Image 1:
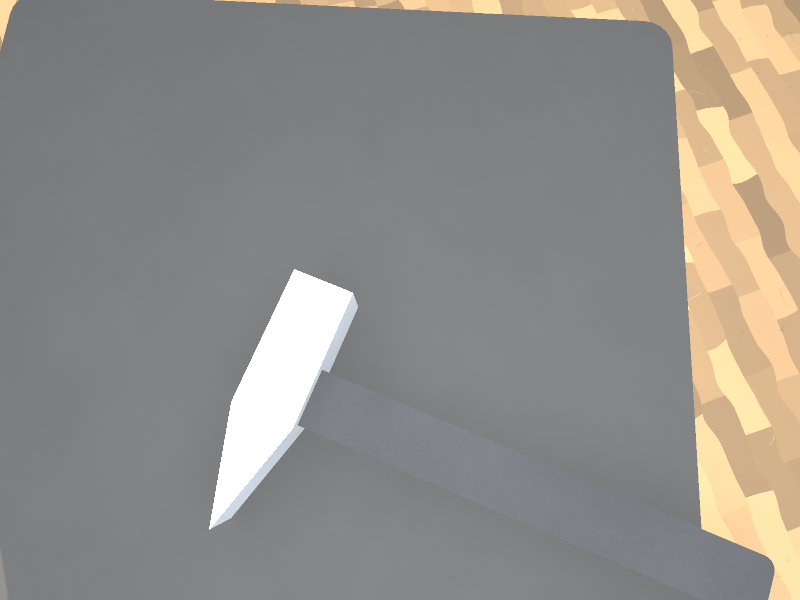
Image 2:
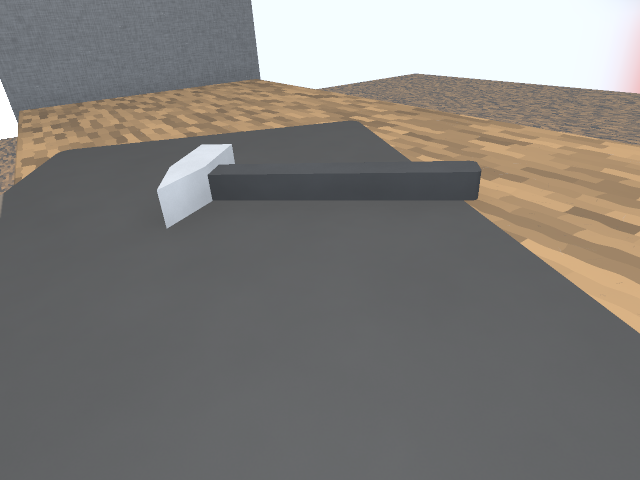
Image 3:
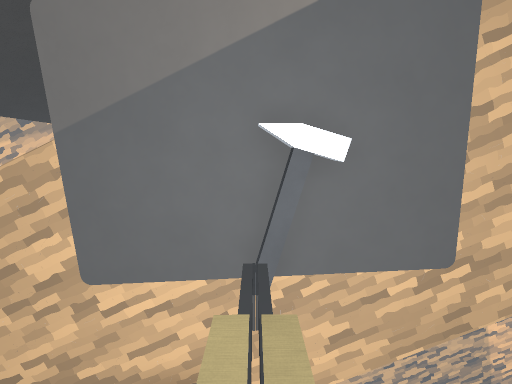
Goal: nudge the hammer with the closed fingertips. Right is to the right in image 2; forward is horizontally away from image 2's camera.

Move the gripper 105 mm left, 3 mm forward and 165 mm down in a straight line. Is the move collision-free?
No
